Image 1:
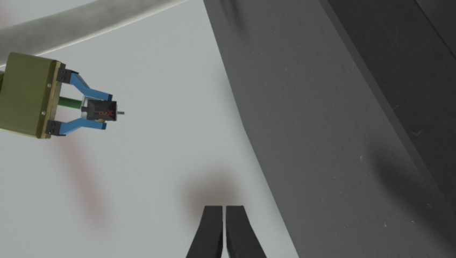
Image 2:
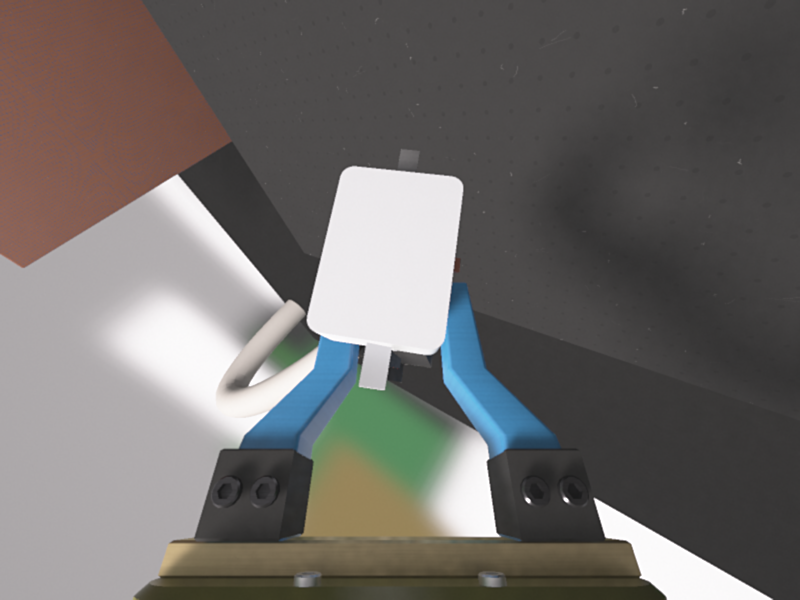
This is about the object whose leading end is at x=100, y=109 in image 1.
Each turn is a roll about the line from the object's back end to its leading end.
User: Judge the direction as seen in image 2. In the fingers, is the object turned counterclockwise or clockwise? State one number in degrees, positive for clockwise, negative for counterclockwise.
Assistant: +9
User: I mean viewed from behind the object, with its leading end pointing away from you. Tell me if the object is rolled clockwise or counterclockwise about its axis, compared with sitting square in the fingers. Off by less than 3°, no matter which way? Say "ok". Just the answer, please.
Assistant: clockwise
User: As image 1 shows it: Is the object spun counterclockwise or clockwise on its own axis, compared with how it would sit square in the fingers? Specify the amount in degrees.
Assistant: 9° counterclockwise
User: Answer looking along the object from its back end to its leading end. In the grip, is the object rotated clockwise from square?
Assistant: yes
